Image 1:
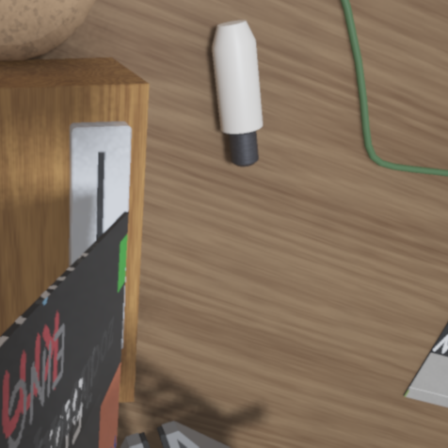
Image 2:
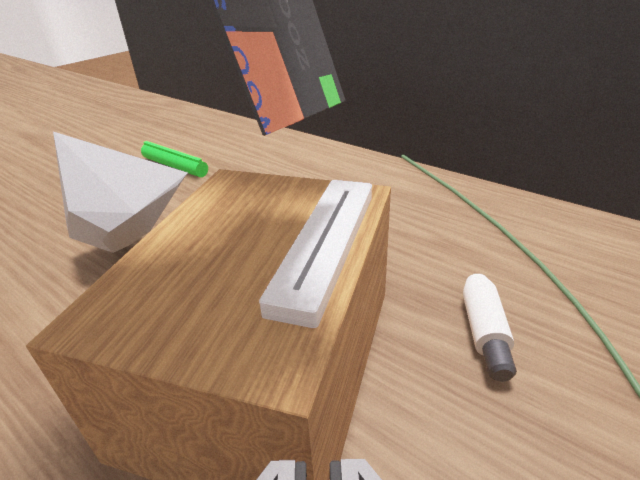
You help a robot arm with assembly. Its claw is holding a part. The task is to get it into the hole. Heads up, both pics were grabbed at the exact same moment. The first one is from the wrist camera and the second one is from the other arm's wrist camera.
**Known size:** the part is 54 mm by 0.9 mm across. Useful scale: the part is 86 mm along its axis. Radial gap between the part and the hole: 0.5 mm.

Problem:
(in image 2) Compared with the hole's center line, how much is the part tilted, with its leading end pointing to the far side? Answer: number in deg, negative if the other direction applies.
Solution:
-18
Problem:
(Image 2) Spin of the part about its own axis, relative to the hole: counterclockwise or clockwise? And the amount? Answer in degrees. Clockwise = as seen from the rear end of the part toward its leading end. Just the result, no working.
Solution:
clockwise, 1°
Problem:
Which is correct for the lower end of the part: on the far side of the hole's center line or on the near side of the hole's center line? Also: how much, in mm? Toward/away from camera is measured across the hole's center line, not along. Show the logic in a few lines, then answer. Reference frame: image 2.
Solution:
Image 2: leading end at (312, 114), hole at (325, 231)
Image 1: leading end at (120, 331), hole at (99, 247)
Let g be the gap along the axis, d the offset away from image 2's camera, and s the offset to the right in image 2
s ≈ -1.9 mm
In image 2 it looks 29.9 mm out along the axis: 0.83 g + 0.56 d = 29.9
In image 1 it looks 18.9 mm out along the axis: 0.45 g - 0.89 d + 0.01 s = 18.9
Solving: g = 37.6 mm, d = -2.3 mm
Final answer: near side, 2.3 mm
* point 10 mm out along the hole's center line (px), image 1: (105, 263)
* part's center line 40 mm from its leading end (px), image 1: (71, 427)
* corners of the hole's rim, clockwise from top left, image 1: (98, 154), (105, 154), (100, 330), (94, 330)
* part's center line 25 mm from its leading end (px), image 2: (276, 12)
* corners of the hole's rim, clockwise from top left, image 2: (344, 190), (349, 190), (299, 288), (292, 287)
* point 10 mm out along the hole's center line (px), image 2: (324, 203)
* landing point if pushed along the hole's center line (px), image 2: (319, 235)
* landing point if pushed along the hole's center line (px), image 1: (95, 255)
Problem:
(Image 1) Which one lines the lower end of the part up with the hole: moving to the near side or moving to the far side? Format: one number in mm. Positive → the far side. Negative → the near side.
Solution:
-2.1
